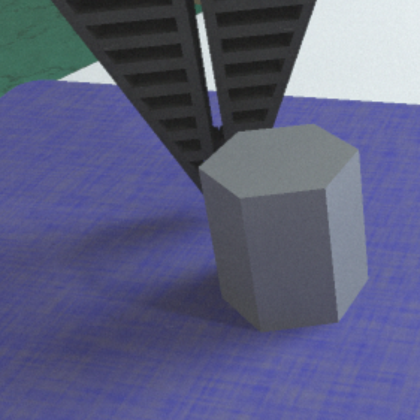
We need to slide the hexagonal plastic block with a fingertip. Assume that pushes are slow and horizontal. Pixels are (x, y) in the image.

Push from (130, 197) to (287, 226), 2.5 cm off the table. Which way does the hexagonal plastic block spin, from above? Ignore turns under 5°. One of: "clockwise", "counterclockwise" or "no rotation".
counterclockwise
